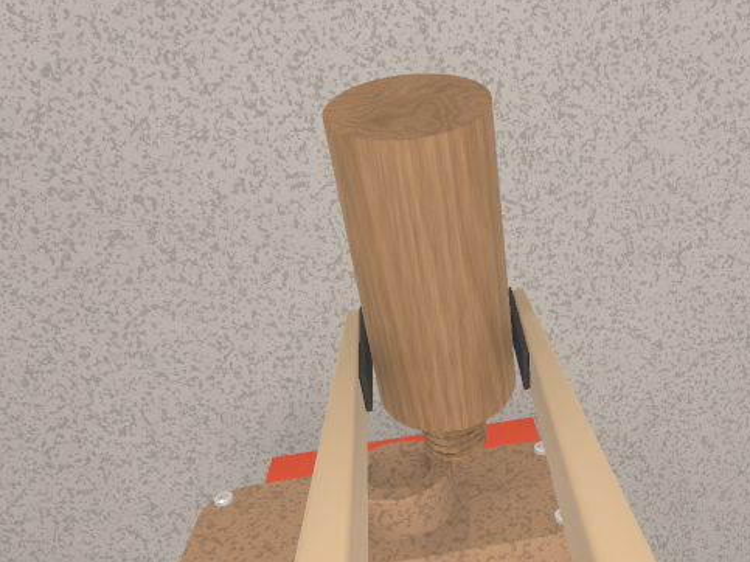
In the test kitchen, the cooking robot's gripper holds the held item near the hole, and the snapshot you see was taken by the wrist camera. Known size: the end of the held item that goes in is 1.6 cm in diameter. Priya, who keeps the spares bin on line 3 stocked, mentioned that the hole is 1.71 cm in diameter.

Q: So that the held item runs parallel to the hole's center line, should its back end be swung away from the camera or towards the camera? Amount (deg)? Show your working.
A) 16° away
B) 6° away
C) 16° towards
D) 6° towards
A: If it were straight, the held item would be seen about 59° from end-on
It's seen about 43° from end-on
Its back end leans 59 - 43 = 16° towards the camera, so its tip points away from the camera
=> A
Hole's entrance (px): (398, 468)
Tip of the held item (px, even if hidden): (455, 438)
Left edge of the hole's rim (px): (364, 475)
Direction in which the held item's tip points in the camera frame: [0.06, 0.80, 0.60]
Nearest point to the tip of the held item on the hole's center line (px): (394, 450)
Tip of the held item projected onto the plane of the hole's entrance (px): (458, 456)
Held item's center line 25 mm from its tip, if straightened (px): (443, 349)
